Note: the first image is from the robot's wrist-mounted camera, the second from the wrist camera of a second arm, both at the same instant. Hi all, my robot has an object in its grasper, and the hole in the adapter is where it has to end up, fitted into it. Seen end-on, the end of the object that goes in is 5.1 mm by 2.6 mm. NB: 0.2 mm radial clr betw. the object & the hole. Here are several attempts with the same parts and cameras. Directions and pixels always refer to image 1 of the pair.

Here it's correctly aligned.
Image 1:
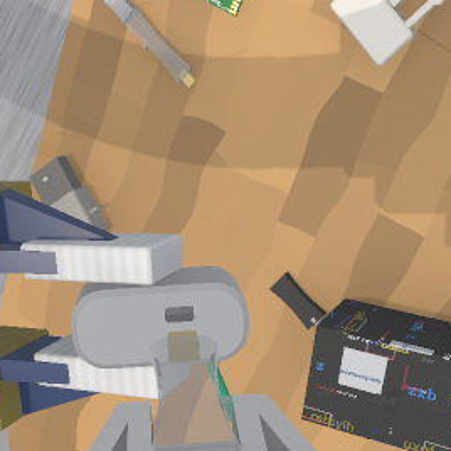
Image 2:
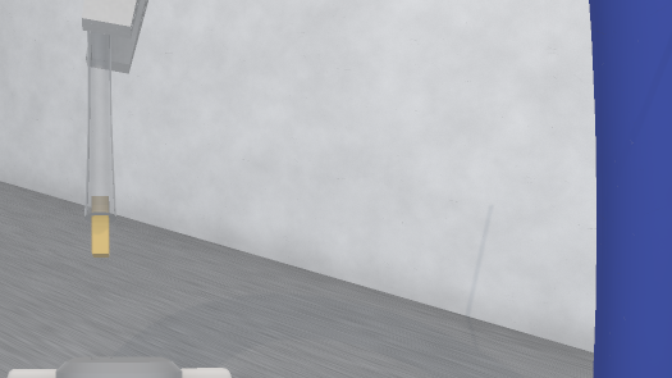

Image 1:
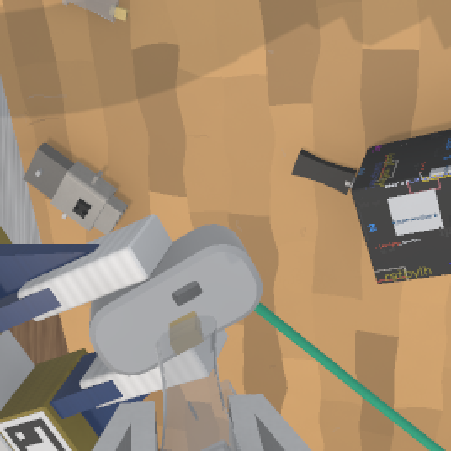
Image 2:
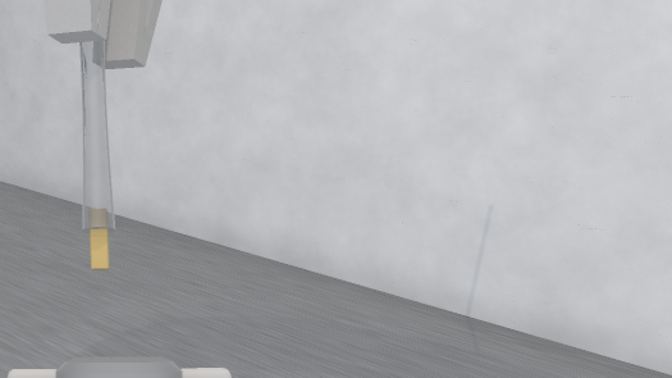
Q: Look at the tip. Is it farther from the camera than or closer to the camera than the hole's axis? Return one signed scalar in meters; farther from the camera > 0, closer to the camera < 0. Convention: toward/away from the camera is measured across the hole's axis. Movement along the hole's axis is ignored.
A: +0.0005

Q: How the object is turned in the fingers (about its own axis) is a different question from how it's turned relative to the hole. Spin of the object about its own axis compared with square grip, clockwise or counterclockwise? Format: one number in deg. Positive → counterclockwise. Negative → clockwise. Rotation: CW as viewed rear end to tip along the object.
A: +25

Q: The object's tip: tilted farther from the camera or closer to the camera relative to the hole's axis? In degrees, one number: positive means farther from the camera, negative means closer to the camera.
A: +1
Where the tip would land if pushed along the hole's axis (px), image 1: [178, 298]

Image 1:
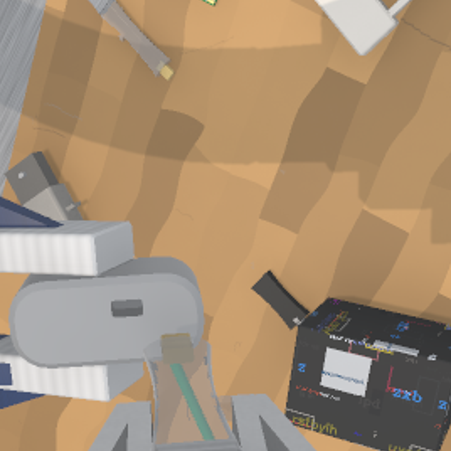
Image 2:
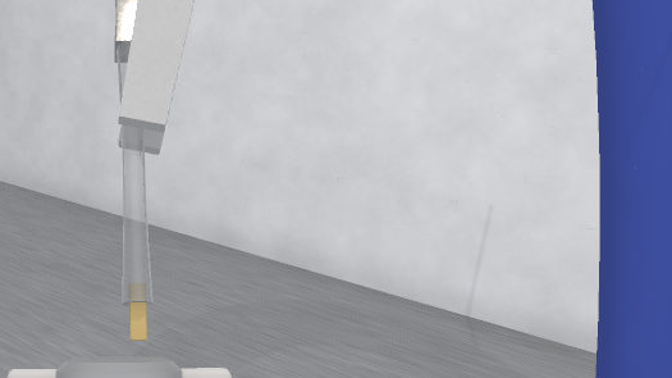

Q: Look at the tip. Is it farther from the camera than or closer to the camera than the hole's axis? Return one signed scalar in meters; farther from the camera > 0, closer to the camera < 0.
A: +0.0052

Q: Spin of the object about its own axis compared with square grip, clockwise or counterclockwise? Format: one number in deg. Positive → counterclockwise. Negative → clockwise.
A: 0

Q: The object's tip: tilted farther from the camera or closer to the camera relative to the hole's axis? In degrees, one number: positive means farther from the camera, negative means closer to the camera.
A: +1
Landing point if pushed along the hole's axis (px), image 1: [174, 336]
